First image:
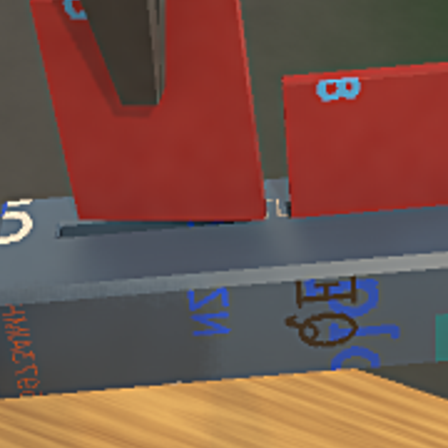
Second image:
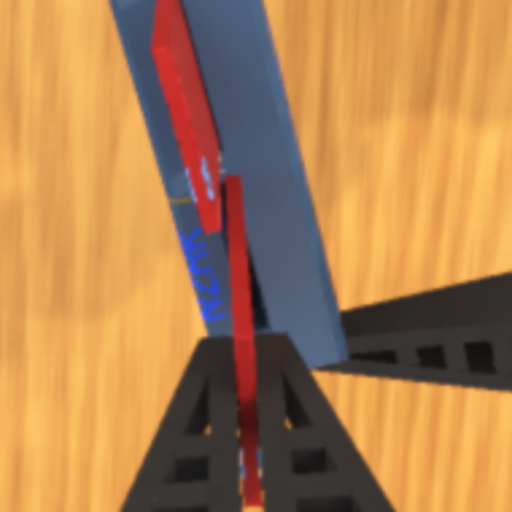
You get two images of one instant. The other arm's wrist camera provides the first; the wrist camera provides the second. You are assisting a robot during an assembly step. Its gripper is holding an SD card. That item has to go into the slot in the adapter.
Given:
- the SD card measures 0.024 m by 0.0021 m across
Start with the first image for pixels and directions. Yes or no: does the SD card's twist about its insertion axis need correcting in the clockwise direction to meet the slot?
No
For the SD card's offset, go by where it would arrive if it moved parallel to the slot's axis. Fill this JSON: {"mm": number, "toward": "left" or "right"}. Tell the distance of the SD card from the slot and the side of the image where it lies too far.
{"mm": 2.2, "toward": "right"}
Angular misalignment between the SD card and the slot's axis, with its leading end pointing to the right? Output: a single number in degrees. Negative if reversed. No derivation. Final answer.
+2.4
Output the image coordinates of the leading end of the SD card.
(172, 215)
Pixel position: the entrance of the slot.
(155, 221)
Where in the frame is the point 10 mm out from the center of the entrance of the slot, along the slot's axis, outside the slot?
(146, 156)
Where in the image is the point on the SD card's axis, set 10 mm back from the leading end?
(160, 150)
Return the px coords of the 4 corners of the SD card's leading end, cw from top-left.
(83, 209), (267, 210), (265, 221), (79, 220)
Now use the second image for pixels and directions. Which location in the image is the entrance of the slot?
(241, 260)
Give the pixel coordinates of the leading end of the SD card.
(237, 249)
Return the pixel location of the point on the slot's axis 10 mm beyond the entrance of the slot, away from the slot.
(243, 305)
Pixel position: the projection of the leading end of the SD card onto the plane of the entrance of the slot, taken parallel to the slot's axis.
(237, 247)
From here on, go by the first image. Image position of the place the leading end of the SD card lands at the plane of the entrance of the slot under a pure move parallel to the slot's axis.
(172, 219)
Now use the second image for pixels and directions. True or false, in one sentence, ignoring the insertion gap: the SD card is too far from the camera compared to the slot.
False, it is not too far from the camera.
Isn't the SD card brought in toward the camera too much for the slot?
Yes
